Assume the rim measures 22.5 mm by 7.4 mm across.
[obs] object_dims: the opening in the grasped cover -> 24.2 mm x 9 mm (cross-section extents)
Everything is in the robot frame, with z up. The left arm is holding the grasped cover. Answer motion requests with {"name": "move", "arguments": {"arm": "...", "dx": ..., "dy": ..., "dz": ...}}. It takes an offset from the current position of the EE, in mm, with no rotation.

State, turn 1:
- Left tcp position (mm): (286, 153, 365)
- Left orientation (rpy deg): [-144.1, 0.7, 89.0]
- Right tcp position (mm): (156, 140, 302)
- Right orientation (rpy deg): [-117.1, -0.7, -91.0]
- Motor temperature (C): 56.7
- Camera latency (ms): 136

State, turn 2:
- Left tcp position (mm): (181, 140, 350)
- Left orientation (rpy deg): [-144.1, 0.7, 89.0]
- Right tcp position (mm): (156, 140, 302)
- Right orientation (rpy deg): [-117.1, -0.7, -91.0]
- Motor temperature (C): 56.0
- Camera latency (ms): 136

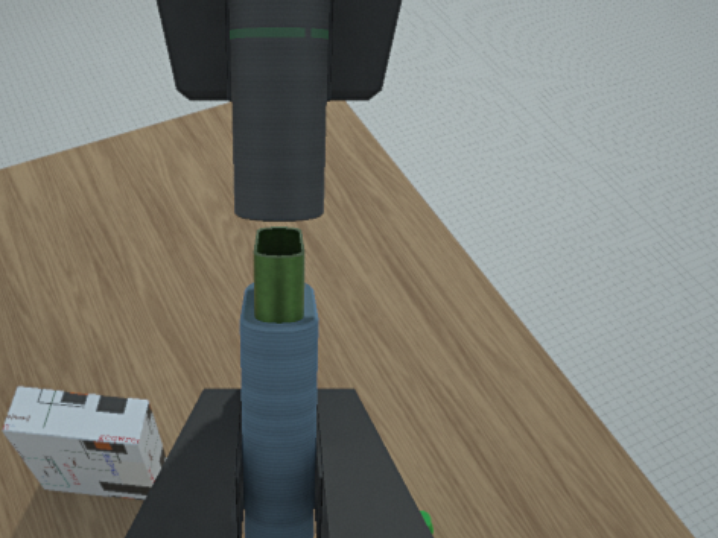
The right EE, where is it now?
(156, 140, 302)
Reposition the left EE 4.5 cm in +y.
{"name": "move", "arguments": {"arm": "left", "dx": 0, "dy": 45, "dz": 0}}
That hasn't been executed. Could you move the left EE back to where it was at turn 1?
{"name": "move", "arguments": {"arm": "left", "dx": 105, "dy": 13, "dz": 15}}
